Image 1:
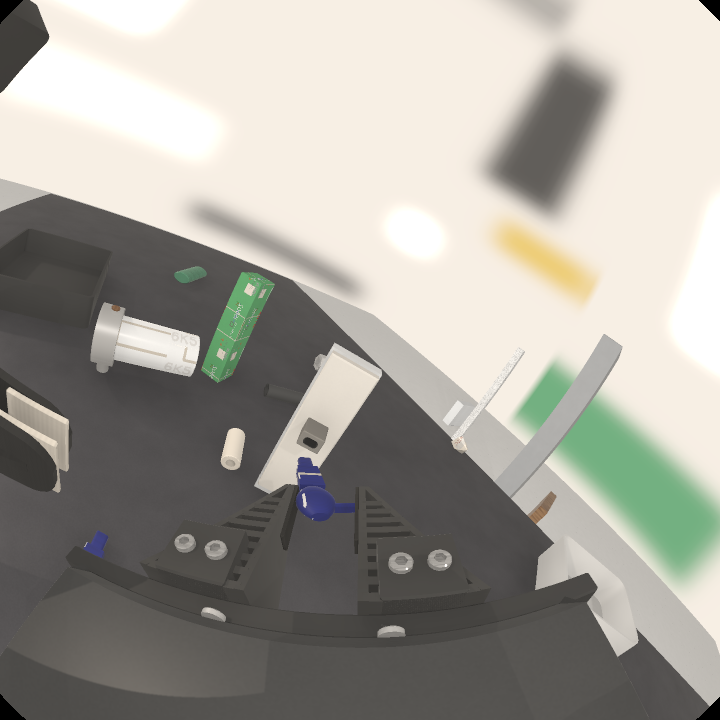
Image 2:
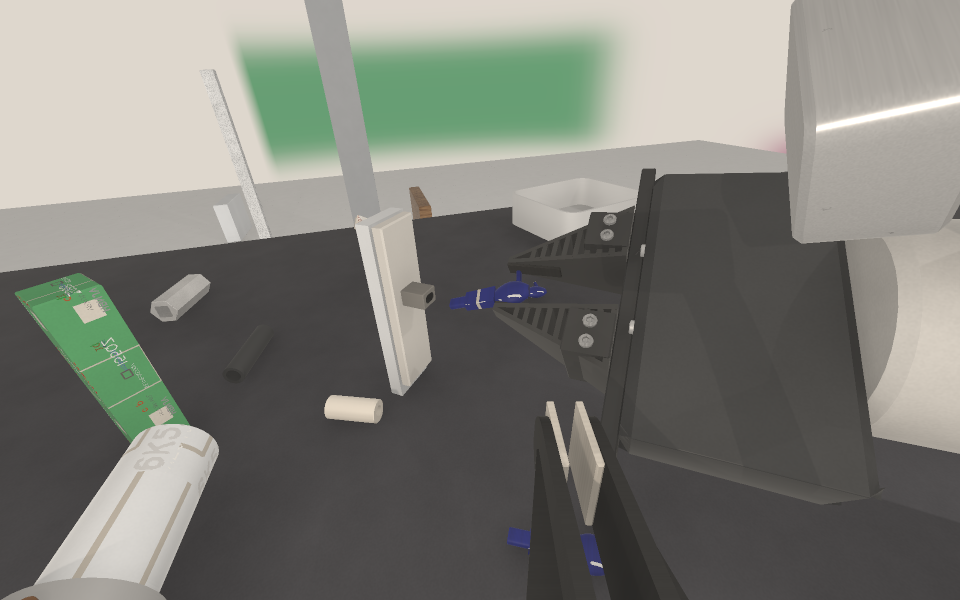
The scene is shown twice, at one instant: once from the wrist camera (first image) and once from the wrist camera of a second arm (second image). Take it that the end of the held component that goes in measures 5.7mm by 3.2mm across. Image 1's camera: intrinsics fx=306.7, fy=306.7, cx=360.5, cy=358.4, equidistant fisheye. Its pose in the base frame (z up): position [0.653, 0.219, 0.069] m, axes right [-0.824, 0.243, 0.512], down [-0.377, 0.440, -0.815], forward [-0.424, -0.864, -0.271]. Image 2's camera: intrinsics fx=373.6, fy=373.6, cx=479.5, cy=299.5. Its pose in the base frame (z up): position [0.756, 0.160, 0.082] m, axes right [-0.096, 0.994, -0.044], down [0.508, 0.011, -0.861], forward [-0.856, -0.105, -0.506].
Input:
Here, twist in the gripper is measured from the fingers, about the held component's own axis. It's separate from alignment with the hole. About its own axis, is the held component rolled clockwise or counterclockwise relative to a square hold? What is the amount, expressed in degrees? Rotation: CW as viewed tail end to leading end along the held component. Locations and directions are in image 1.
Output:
11° clockwise
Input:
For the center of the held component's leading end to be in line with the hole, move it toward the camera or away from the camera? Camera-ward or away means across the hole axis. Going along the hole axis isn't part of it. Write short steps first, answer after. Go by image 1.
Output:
Image 1: leading end at (304, 460), hole at (310, 442)
Image 2: leading end at (451, 304), hole at (429, 297)
Let g be the gap along the axis, d the offset away from image 1's camera, and s the offset to the right in image 1
s ≈ -0.1 mm
In image 1 it looks 7.8 mm out along the axis: 0.57 g + 0.82 d = 7.8
In image 2 it looks 10.6 mm out along the axis: 0.87 g + 0.35 d + 0.34 s = 10.6
Solving: g = 11.7 mm, d = 1.4 mm
So: toward
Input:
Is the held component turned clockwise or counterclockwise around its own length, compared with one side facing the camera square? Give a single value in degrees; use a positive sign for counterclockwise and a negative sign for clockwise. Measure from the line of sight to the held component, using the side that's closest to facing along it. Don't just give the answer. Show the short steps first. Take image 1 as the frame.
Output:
Across its leading end, its midline runs from (297, 460) to (311, 460)
Square to the camera, that would run from (297, 461) to (311, 458)
So it's rolled about 19° clockwise
So: -19
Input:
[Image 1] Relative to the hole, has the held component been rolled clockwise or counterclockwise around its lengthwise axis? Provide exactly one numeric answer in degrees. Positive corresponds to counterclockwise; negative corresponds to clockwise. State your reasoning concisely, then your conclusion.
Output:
Across its leading end, its midline runs from (297, 460) to (311, 460)
Matched to the hole, that would run from (298, 458) to (310, 462)
So it's rolled about 19° counterclockwise
So: 19
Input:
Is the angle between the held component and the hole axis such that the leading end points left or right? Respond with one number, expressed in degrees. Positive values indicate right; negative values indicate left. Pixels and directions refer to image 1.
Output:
-15
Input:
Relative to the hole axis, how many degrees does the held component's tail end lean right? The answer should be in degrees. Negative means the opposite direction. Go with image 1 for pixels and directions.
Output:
15
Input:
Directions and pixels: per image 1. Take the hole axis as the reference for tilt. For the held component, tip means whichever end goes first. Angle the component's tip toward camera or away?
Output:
toward
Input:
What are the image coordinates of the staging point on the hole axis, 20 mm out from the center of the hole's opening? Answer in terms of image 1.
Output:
(301, 470)
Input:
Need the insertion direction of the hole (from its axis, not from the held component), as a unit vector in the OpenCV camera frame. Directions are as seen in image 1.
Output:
[0.03, -0.30, 0.95]
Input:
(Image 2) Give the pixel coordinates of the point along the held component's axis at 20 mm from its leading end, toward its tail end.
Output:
(490, 297)
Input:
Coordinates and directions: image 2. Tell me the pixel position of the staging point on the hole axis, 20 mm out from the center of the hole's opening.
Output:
(466, 304)
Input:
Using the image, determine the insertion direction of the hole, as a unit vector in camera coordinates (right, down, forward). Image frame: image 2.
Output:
[-0.91, -0.17, 0.37]
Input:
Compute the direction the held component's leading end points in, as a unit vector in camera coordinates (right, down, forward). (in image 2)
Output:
[-0.93, 0.17, 0.32]
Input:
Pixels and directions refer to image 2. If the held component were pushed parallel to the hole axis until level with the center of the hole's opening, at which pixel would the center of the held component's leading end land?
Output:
(430, 299)
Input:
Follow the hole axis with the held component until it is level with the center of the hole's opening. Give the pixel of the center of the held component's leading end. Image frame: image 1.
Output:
(309, 445)
